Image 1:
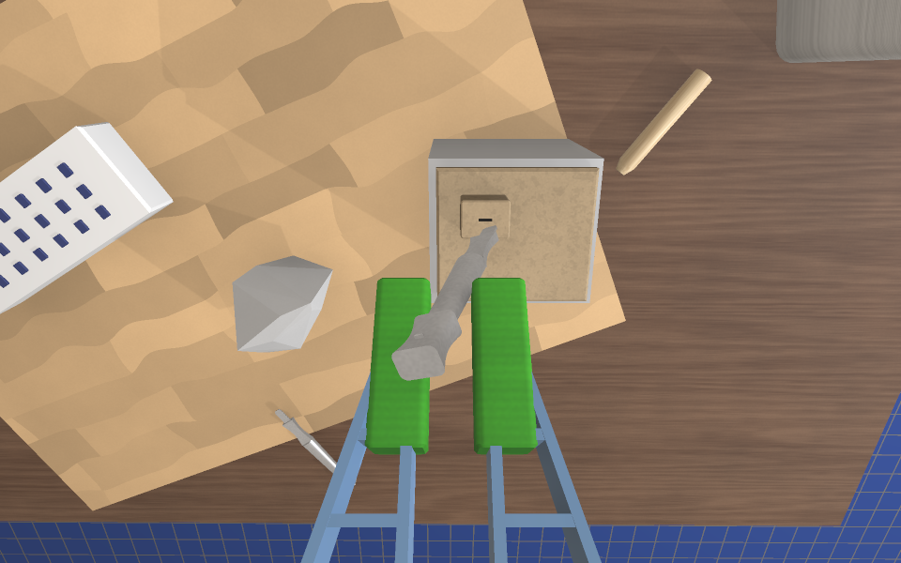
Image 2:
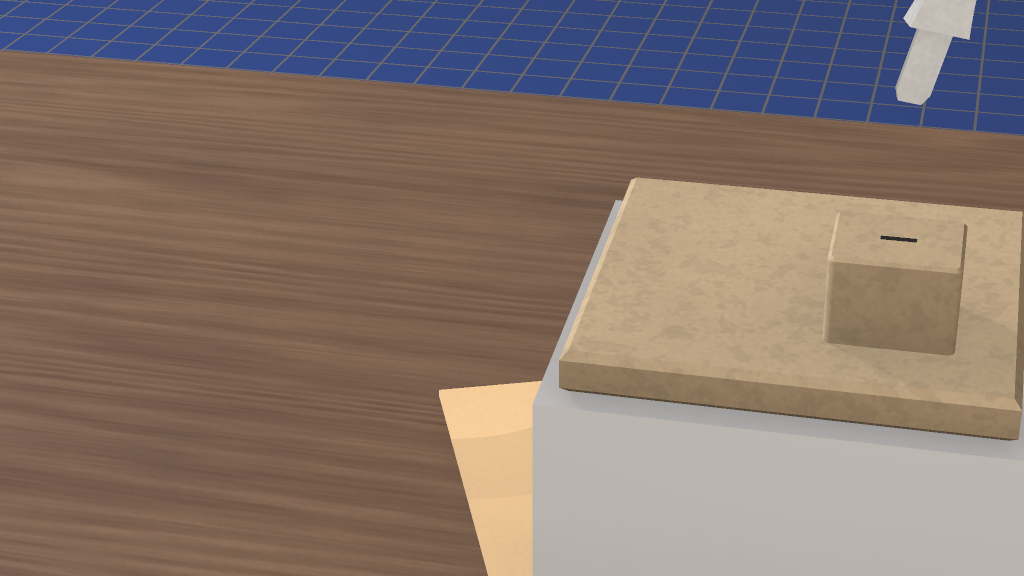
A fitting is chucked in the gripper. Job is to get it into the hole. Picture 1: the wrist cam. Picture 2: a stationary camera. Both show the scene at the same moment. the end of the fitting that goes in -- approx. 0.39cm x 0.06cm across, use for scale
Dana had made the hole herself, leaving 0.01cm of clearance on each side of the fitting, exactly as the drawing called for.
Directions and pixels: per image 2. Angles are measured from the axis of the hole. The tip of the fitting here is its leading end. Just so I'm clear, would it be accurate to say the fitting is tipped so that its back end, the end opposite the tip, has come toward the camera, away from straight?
No

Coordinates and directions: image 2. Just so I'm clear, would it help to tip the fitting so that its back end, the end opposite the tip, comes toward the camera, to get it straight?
Yes

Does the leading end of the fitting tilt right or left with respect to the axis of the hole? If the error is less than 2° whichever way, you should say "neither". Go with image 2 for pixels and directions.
left

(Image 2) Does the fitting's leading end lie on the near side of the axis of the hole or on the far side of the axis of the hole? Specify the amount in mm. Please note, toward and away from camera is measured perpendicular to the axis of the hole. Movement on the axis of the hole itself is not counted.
near side, 1.8 mm

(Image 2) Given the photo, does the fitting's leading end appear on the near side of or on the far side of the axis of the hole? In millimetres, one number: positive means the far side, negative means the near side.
-1.8

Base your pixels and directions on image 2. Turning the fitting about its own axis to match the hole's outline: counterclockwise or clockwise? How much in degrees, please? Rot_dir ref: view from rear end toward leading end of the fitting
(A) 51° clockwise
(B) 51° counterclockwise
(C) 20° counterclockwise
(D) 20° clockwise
D

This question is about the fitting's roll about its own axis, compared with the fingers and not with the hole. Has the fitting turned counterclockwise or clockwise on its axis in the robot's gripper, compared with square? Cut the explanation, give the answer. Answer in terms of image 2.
counterclockwise
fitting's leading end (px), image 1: [490, 227]
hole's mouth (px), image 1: [485, 220]
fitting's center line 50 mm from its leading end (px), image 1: [438, 324]
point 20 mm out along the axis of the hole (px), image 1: [490, 235]
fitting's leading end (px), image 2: [908, 102]
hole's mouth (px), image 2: [898, 239]
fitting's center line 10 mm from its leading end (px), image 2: [941, 15]
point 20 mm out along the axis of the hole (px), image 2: [912, 76]
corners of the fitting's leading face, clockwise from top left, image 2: [897, 98], [919, 103], [920, 105], [898, 100]
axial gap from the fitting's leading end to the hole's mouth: 17.8 mm
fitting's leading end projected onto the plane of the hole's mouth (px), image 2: [896, 246]
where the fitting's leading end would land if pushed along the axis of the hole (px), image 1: [486, 214]
